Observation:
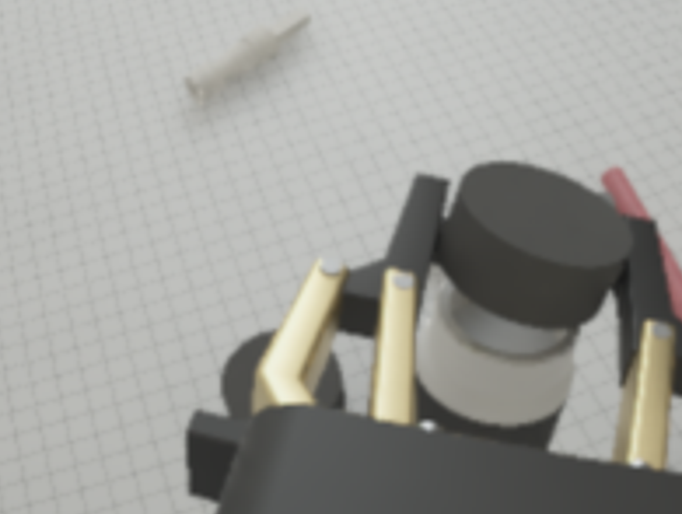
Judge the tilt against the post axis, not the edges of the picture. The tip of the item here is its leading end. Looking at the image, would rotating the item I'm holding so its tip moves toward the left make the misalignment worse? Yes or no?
Yes
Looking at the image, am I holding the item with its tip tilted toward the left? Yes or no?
Yes
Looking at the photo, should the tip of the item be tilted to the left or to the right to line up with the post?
To the right.
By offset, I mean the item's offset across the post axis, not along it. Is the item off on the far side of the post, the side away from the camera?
No
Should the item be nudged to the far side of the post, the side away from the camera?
Yes
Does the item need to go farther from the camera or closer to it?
Farther from the camera, by 2 mm.
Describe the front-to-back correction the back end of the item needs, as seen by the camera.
Leaning toward the camera
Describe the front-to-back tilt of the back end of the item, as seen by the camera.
Leaning away from the camera
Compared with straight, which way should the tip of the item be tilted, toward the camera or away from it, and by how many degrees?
Away from the camera, 6°
